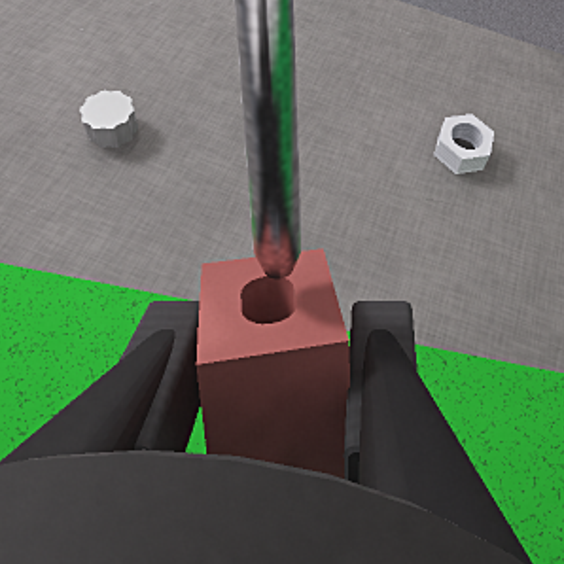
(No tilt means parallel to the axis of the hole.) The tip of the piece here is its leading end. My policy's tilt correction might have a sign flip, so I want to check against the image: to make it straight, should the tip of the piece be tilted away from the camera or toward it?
The tip should be tilted toward the camera.
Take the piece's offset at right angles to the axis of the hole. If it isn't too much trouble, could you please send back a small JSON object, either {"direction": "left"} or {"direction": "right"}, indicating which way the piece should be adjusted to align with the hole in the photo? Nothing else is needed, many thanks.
{"direction": "left"}
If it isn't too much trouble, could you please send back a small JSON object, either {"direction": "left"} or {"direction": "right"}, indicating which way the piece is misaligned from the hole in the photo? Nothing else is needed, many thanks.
{"direction": "right"}
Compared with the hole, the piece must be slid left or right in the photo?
Left
